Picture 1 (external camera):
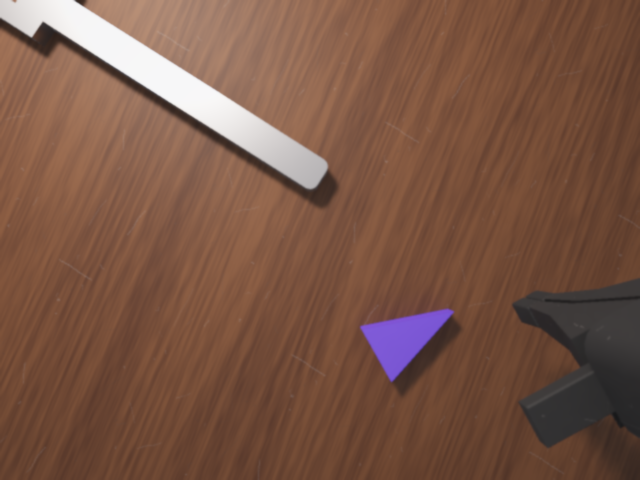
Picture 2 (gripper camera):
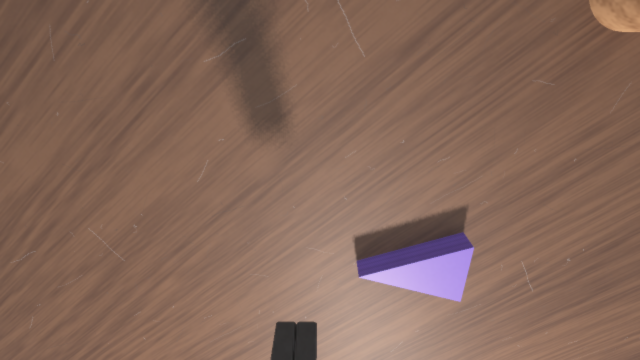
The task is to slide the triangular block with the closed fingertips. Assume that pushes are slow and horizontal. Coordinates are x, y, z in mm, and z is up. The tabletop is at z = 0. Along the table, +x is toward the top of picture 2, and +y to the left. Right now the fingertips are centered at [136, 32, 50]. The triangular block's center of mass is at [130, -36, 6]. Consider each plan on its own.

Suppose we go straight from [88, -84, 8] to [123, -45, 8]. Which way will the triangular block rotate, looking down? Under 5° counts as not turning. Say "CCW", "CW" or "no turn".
no turn

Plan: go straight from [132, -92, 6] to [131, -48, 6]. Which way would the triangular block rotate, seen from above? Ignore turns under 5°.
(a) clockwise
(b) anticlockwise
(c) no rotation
c

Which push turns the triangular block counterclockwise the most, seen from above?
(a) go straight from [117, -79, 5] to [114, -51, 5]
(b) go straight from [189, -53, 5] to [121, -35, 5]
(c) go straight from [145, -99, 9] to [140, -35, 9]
(c)

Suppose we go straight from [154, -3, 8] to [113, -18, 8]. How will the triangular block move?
It slides, and turns counterclockwise by about 50° (seen from above).

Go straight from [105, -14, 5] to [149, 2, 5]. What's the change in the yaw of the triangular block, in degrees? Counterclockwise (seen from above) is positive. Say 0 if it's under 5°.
-33

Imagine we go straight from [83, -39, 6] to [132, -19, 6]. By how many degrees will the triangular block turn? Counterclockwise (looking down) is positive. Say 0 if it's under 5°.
-31

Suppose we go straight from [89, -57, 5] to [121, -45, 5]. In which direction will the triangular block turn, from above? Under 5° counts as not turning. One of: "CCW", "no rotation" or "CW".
CCW

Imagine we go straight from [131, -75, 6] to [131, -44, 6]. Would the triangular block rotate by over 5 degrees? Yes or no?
No

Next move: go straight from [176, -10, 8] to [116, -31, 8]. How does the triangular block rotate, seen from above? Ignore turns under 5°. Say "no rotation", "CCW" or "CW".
CCW

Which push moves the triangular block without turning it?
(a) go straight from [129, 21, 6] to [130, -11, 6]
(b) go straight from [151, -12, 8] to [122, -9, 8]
(a)

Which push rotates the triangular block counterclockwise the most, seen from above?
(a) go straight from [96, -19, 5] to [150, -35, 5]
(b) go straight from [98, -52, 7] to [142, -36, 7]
(b)
